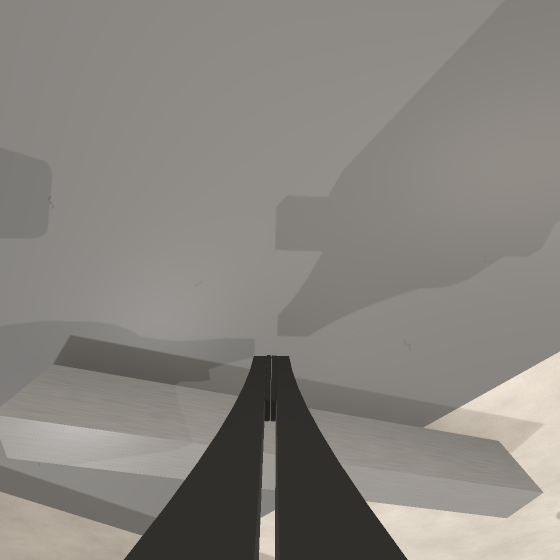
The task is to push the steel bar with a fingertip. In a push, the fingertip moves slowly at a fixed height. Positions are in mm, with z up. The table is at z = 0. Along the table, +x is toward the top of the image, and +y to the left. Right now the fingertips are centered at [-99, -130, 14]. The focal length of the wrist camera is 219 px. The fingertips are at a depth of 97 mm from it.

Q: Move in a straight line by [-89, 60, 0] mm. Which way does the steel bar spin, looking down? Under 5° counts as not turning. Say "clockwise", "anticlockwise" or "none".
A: anticlockwise
